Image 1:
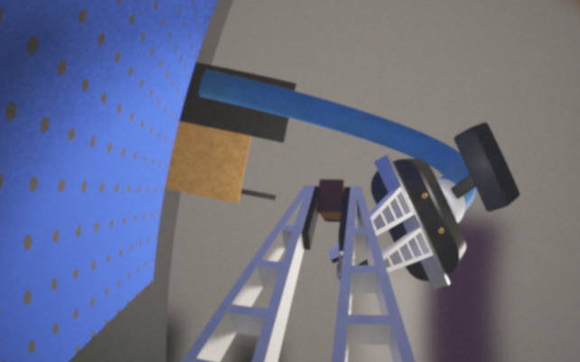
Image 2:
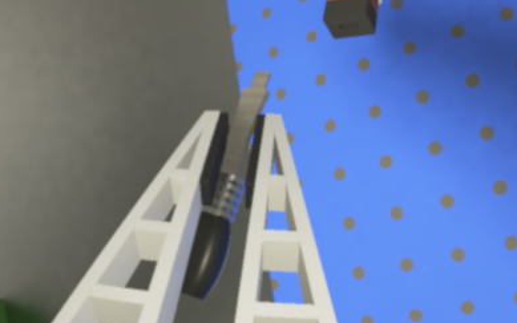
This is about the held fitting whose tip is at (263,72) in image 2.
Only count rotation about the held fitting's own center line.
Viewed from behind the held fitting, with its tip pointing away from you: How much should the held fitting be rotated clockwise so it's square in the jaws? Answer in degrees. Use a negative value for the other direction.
26
